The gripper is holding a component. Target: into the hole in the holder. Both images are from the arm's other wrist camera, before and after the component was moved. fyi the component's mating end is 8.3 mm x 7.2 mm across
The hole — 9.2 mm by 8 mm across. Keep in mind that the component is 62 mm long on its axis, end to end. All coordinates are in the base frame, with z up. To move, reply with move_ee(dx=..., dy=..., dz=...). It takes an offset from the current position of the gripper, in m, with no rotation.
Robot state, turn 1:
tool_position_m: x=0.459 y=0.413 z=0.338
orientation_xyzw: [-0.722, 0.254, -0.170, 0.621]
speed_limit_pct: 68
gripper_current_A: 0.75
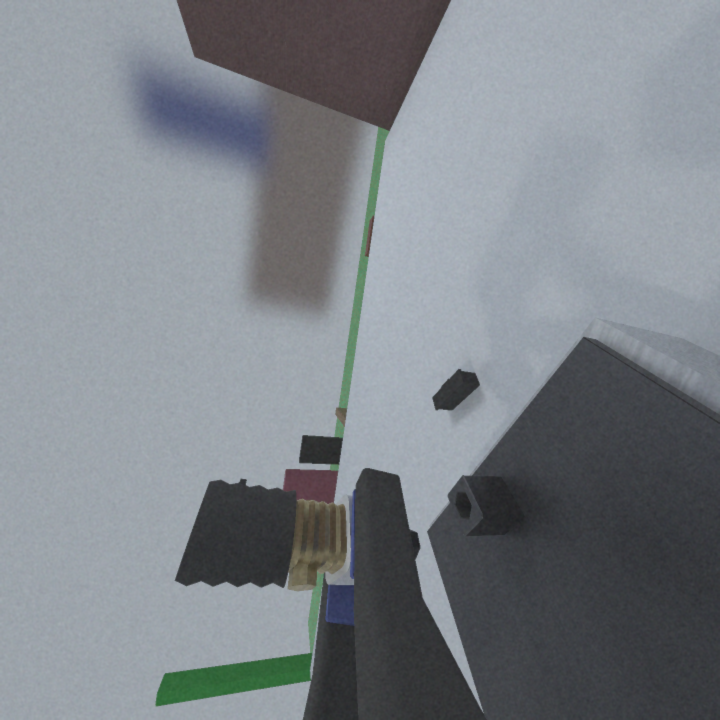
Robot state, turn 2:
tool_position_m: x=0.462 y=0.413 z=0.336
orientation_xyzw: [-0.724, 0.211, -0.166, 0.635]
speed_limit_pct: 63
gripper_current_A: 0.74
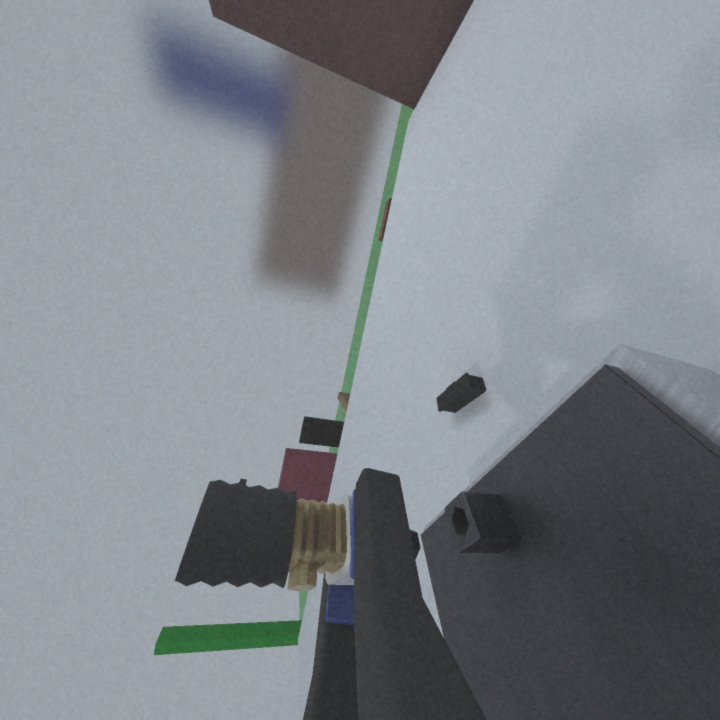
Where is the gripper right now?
x=0.462 y=0.413 z=0.336
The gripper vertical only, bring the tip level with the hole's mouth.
move_ee(dx=0.000, dy=0.000, dz=-0.018)
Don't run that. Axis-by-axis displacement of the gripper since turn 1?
x=0.003 y=0.000 z=-0.002
